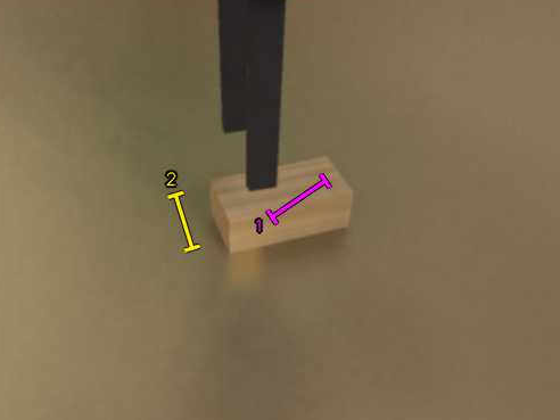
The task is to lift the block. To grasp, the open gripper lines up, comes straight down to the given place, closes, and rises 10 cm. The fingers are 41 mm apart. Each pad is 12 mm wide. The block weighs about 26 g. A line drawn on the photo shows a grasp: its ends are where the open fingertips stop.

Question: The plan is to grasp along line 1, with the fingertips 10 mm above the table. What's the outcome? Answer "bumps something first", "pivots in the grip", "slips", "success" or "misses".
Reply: bumps something first
